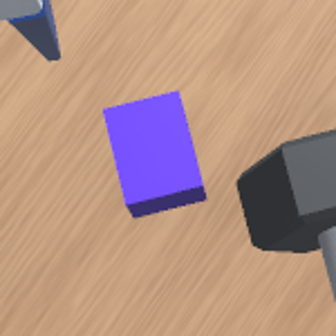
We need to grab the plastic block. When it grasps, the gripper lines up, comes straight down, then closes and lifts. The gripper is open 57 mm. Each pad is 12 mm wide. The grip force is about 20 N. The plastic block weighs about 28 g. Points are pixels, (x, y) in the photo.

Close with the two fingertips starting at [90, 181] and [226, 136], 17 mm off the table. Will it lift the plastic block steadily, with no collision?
Yes
